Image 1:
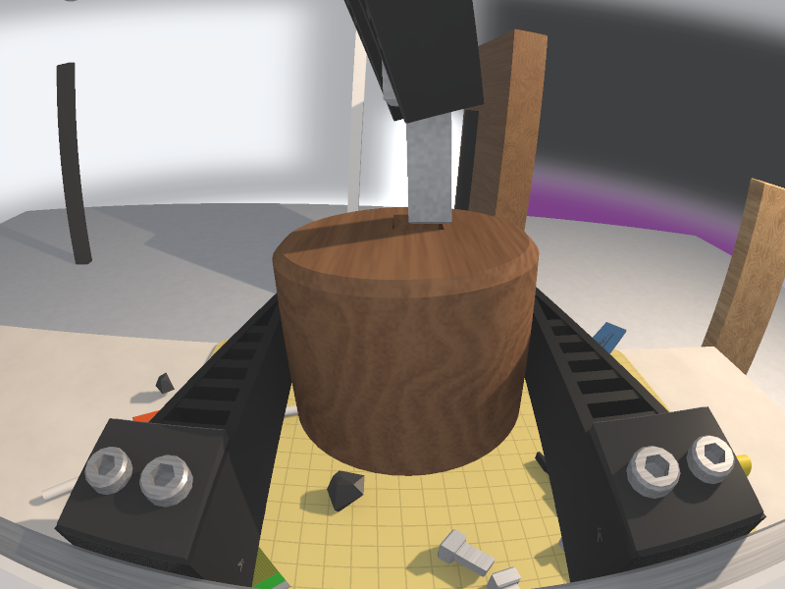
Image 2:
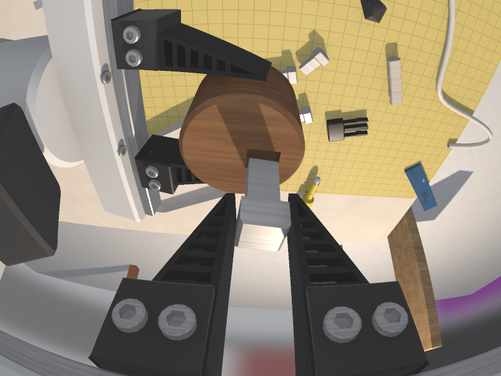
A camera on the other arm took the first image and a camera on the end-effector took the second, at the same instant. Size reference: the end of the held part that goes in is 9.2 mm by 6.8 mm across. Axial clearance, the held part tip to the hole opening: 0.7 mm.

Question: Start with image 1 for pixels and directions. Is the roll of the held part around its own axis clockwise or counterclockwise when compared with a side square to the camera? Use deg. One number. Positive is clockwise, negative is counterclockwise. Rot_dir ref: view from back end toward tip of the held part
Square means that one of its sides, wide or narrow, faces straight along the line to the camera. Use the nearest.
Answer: 0
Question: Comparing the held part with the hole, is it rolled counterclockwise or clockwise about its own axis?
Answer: Clockwise
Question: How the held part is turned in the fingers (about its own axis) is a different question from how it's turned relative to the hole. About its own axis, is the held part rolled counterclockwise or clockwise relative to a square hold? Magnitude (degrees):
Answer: Clockwise, 11°
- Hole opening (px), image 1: (417, 221)
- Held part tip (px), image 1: (430, 217)
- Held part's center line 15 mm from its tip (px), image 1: (429, 127)
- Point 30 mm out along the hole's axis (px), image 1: (412, 40)
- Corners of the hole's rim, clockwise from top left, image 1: (393, 214), (438, 213), (444, 229), (392, 230)
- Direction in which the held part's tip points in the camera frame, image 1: [0.03, 0.91, 0.41]
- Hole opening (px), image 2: (262, 160)
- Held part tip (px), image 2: (262, 167)
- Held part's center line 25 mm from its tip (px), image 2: (261, 230)
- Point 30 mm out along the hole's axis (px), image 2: (262, 239)
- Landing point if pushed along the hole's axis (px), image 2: (262, 165)
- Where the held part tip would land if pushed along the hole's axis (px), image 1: (430, 221)
